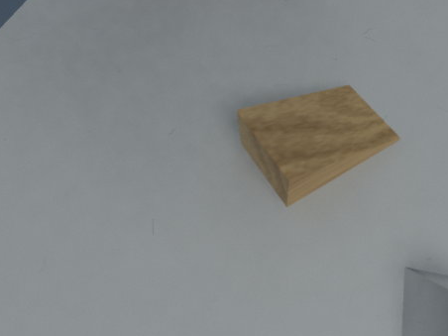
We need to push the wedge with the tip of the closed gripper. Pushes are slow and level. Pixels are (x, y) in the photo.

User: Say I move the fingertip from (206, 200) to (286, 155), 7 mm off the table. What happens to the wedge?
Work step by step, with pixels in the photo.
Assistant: In the photo, it goes mostly right.
The center of mass is at (306, 140). Projected to the push's height, it's at (305, 144).
The push's line passes through the center of mass.
Pushing right, through the center of mass, slides it with almost no turn.
Answer: It slides along with almost no turn.
